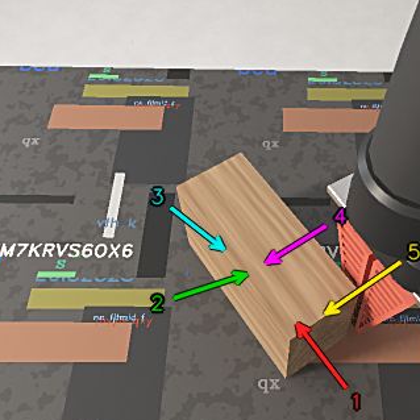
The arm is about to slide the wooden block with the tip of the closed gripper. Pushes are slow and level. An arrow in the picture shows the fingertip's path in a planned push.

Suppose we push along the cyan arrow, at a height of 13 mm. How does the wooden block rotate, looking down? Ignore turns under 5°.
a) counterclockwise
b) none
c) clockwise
b
